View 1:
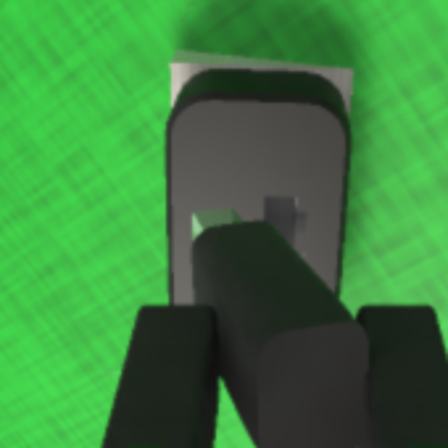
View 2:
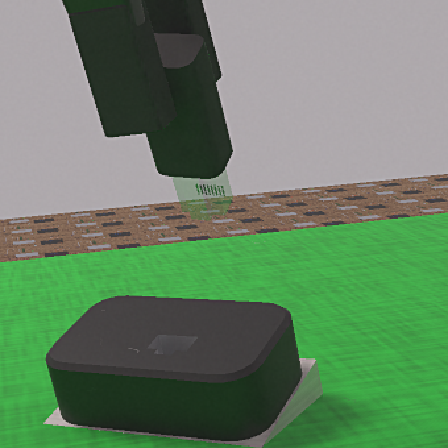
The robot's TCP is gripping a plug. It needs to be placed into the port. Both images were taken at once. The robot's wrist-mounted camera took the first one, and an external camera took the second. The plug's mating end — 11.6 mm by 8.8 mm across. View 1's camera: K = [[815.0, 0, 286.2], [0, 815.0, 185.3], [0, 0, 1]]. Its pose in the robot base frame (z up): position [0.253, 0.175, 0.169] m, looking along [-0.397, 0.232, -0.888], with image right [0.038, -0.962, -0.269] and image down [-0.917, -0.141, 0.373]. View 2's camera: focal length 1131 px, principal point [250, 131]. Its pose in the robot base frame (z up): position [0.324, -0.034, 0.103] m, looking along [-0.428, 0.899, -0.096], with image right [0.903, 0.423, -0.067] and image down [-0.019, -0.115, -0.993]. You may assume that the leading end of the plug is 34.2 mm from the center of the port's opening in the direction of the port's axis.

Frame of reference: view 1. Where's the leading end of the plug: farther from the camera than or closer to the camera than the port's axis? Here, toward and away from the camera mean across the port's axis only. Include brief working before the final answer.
View 1: leading end at [213, 243], port at [279, 222]
View 2: leading end at [208, 205], port at [172, 342]
Let g be the gap along the axis, d the offset away from view 1's camera, and s the offset to the right in view 1
s ≈ -11.7 mm
In view 1 it looks 3.5 mm out along the axis: 0.44 g + 0.9 d + 0.07 s = 3.5
In view 2 it looks 31.0 mm out along the axis: 0.87 g + 0.29 d - 0.39 s = 31.0
Solving: g = 34.4 mm, d = -12.0 mm
So: Closer
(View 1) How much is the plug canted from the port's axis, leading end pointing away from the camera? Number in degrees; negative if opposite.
8
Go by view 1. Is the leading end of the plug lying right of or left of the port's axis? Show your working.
Leading end at [213, 243], port at [279, 222]
Gap along the axis ≈ 34.2 mm
Pushed straight in, it lands at [227, 164]
Its miss has a component of 57.5 px left
Scale that way ≈ 4.91 px/mm
Offset = 57.5 / 4.91 = 11.7 mm
So: Left
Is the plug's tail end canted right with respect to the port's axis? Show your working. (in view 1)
Leading end at [213, 243]
30 mm back along its center line: [265, 323]
If it were straight, that would be at [194, 351]
The difference has a component of 68.5 px right
At about 7.79 px/mm, that's 68.5 / 7.79 = 8.8 mm
Its tail end leans asin(8.8 / 30) = 17° that way, so its leading end points left
So: Yes
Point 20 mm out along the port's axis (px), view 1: [279, 270]
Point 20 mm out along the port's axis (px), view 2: [156, 274]
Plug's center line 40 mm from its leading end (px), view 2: [172, 79]
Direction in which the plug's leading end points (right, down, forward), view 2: [0.18, 0.76, 0.62]
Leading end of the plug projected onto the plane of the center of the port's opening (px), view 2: [233, 323]
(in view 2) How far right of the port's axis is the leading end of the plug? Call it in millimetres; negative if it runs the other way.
16.5
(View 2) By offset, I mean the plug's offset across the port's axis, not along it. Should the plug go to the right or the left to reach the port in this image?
The left
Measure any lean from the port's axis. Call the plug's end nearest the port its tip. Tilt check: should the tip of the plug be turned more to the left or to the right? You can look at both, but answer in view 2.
left
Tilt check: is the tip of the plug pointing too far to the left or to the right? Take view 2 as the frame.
right
